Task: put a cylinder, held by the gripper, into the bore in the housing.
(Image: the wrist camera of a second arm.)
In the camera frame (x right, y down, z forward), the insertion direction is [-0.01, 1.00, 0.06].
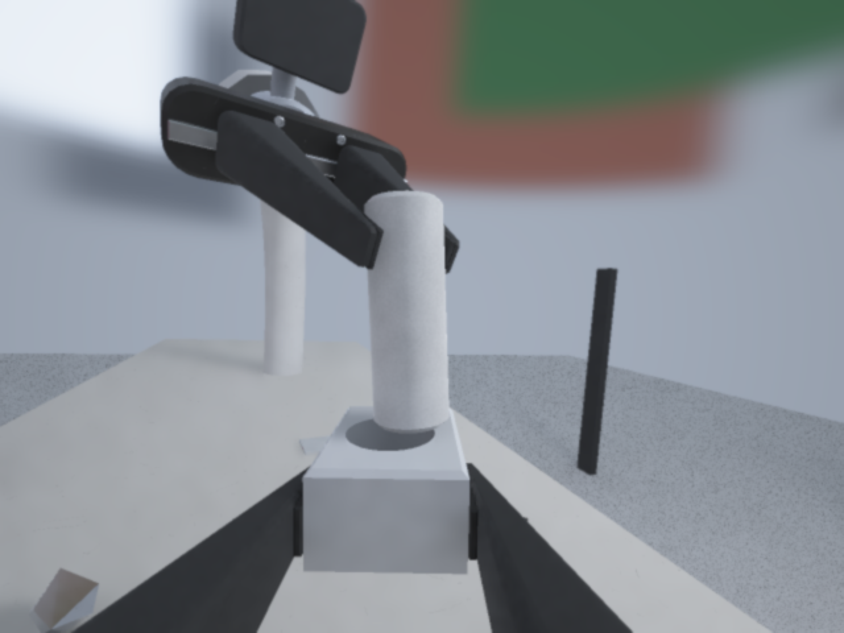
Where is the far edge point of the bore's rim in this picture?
(391, 417)

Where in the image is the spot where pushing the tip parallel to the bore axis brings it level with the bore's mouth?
(411, 425)

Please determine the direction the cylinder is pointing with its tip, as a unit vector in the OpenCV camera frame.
[0.03, 1.00, 0.07]

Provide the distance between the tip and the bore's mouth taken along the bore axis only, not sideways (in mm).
1.7 mm

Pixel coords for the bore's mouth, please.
(390, 432)

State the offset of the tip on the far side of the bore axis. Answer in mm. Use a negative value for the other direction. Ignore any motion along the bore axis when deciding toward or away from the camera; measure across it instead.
5.8

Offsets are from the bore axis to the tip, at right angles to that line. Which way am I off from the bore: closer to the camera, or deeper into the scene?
Deeper into the scene.

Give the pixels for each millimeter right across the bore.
3.0

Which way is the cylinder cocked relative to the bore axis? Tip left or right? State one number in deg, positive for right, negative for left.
3

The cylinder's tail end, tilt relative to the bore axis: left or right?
left

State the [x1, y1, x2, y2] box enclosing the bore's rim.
[345, 417, 434, 451]
